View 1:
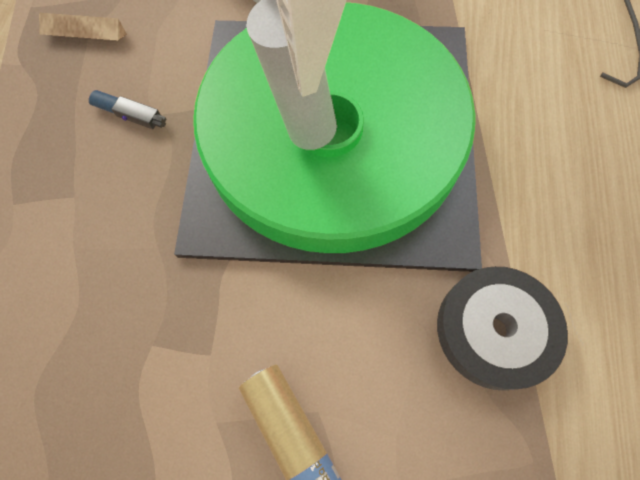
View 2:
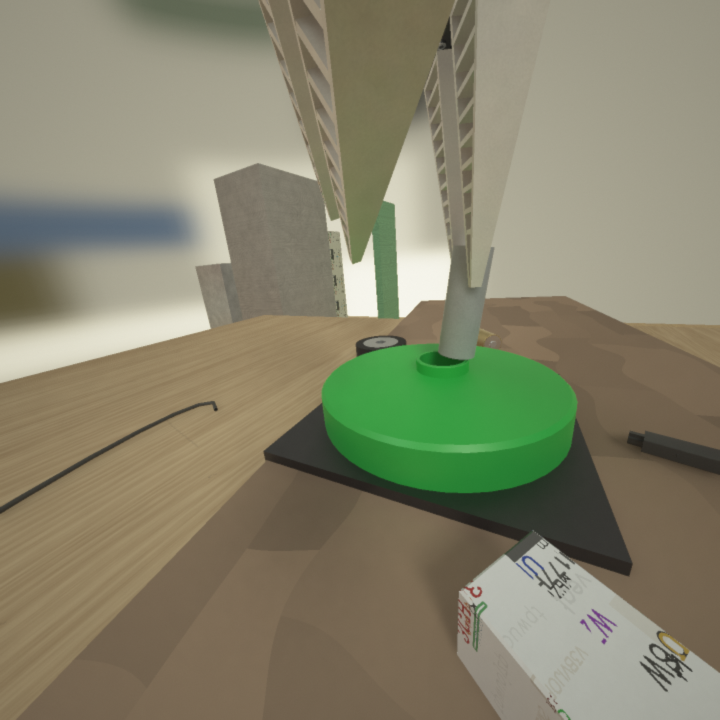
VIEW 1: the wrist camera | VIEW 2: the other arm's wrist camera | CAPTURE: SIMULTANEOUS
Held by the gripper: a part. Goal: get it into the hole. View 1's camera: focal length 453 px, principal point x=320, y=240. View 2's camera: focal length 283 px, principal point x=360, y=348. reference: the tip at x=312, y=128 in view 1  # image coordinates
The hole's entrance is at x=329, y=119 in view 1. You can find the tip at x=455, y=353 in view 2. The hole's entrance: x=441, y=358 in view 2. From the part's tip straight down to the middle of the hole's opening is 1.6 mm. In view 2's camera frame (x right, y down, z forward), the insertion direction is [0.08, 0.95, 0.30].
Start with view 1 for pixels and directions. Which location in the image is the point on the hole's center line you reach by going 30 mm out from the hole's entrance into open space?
x=329, y=72

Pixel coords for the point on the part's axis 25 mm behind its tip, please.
x=301, y=93

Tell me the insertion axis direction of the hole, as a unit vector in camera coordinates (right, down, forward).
[0.02, 0.35, 0.94]

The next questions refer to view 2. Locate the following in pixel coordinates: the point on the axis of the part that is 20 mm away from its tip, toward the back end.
x=461, y=321

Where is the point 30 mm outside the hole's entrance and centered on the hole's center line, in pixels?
x=442, y=309

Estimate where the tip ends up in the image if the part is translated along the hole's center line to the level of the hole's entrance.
x=455, y=355

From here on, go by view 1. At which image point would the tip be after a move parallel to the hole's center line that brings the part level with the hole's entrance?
x=312, y=130

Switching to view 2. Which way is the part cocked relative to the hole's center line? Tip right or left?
Left

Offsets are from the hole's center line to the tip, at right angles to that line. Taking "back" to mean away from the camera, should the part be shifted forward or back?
forward

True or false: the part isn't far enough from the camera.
False

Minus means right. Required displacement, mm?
8.2 mm

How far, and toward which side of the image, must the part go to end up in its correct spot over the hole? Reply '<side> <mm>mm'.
left 8.2mm
